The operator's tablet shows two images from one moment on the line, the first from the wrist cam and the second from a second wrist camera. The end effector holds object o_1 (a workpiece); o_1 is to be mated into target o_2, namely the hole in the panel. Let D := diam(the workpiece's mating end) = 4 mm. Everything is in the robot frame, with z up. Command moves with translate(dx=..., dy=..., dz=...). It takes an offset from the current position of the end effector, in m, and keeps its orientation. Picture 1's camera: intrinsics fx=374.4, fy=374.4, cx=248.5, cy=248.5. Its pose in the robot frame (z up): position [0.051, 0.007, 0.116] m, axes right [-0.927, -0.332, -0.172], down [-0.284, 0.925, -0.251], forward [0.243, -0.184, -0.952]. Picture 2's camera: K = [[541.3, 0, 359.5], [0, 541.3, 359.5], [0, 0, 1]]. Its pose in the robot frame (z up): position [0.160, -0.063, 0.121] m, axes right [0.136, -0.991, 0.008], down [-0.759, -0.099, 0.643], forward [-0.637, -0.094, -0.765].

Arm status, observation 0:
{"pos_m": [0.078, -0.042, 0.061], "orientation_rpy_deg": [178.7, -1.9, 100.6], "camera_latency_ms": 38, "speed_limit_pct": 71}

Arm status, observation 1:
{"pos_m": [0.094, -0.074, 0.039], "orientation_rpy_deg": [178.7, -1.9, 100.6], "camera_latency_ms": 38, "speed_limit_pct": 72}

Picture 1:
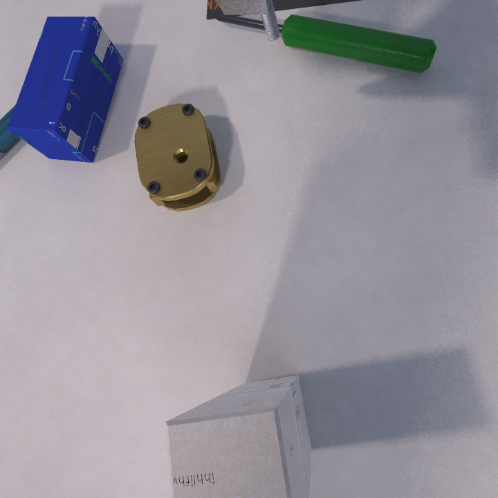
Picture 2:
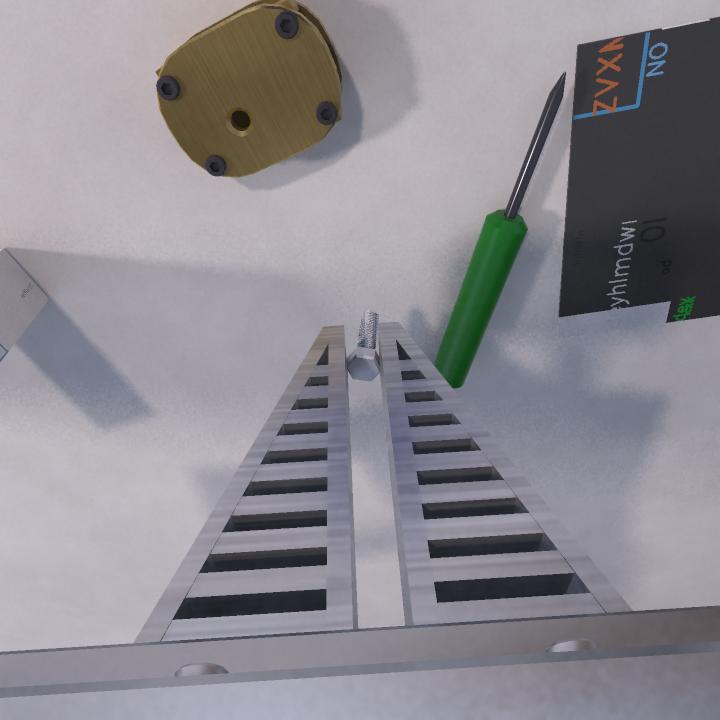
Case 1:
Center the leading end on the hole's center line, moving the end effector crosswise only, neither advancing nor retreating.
translate(dx=0.029, dy=0.033, dz=0.000)
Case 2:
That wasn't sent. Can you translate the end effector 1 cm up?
translate(dx=0.000, dy=0.000, dz=0.010)
